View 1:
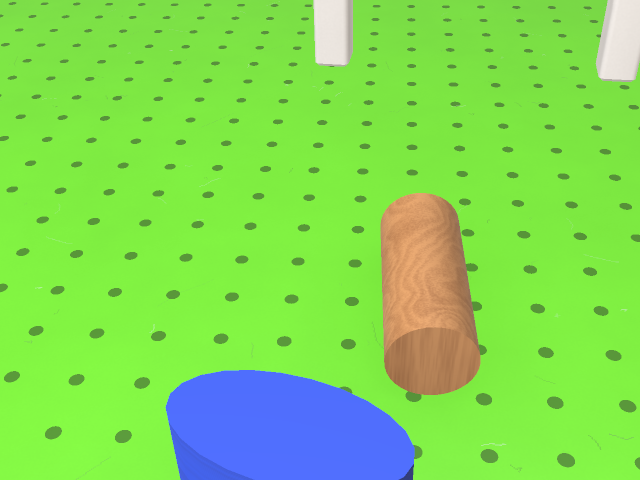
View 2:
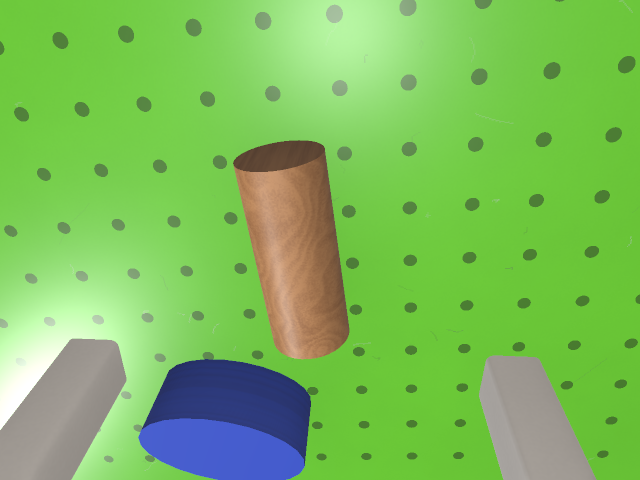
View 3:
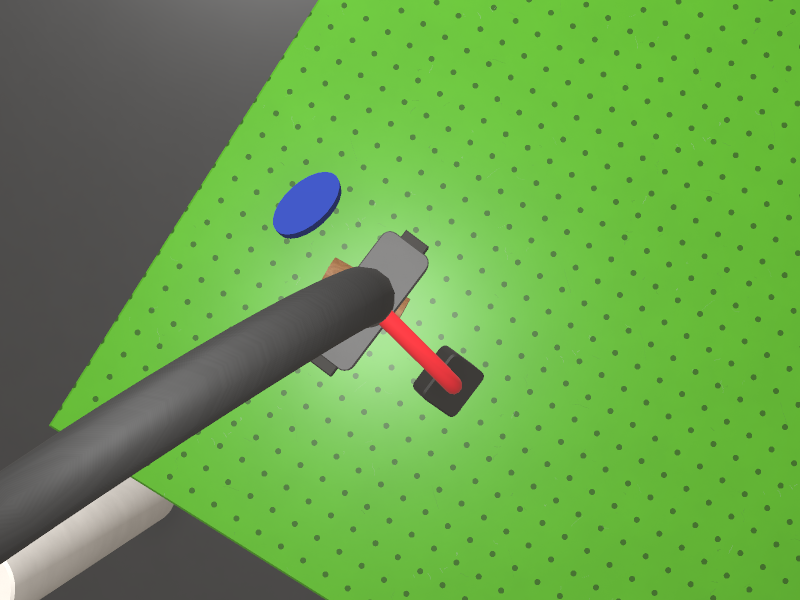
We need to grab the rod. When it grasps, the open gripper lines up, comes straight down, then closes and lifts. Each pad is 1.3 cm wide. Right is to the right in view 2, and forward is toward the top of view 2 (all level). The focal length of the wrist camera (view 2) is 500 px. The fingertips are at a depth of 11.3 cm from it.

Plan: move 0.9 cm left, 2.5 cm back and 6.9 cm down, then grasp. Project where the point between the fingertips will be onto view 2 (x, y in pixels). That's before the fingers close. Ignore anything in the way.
(293, 287)

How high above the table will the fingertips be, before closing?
3.0 cm

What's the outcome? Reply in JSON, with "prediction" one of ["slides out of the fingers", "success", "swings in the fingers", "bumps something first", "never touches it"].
{"prediction": "slides out of the fingers"}

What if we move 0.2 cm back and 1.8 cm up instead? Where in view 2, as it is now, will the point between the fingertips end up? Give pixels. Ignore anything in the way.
(290, 437)

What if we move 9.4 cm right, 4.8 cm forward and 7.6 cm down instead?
(628, 87)

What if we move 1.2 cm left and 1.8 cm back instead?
(251, 420)

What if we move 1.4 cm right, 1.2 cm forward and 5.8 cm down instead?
(361, 210)
